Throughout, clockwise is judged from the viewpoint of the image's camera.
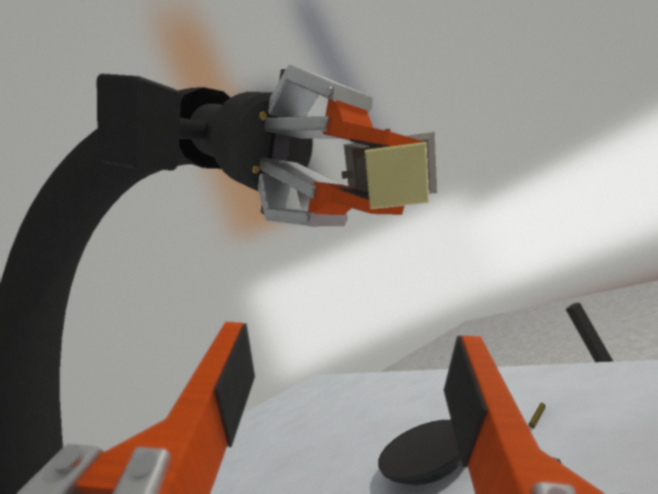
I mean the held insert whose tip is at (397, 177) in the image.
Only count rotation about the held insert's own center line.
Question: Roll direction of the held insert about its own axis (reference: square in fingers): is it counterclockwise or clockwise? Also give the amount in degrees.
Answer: Counterclockwise, 19 degrees
